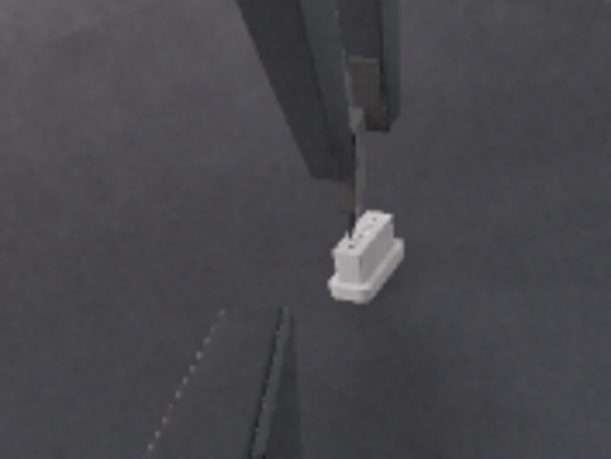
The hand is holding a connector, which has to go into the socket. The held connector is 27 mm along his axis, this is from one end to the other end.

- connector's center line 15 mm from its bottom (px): (353, 169)
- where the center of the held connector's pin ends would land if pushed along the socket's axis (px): (356, 241)
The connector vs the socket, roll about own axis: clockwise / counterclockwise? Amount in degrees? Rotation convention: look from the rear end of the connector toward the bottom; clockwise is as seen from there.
Hard to tell from this view: somewhere between 11 degrees counterclockwise and 40 degrees counterclockwise. I'd look again from closer, or from another side.
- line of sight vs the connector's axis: 63 degrees
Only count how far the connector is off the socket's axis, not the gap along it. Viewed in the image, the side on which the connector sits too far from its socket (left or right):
Left
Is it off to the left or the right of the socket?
left
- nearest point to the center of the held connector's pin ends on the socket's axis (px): (360, 217)
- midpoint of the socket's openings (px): (363, 232)
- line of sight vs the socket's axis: 59 degrees
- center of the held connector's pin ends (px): (354, 226)
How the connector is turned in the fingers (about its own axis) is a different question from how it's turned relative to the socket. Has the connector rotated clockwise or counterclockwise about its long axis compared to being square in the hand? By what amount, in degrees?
Hard to tell from this view: somewhere between 10 degrees counterclockwise and 39 degrees counterclockwise. I'd look again from closer, or from another side.
